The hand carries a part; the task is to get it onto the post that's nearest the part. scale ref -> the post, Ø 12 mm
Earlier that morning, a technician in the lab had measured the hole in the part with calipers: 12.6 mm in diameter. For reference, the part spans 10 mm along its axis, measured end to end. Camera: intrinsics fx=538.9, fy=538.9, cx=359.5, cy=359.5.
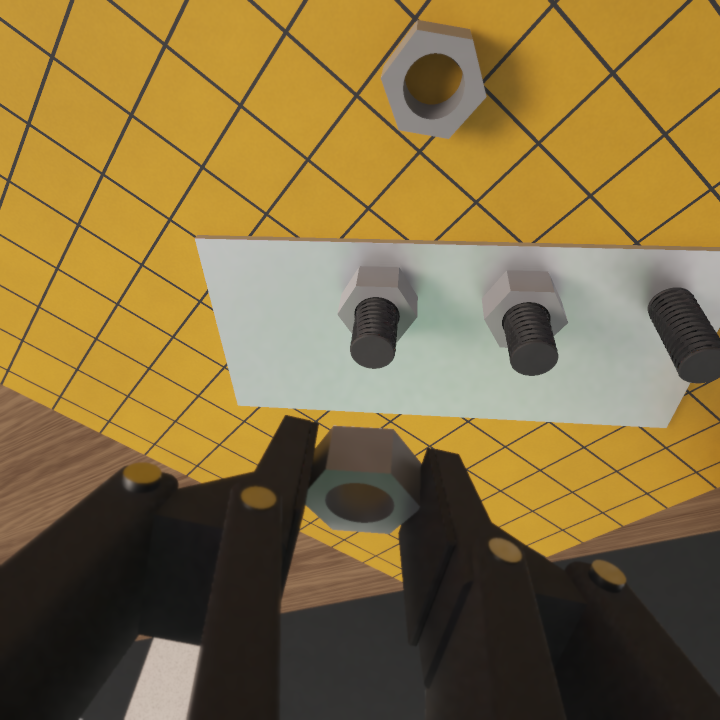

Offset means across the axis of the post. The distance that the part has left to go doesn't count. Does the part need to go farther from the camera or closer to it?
Farther from the camera, by 5.7 mm.

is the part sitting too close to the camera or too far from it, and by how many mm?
too close to the camera, 5.7 mm

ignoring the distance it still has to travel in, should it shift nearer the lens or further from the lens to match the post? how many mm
further from the lens, 5.7 mm

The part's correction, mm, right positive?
-1.0 mm
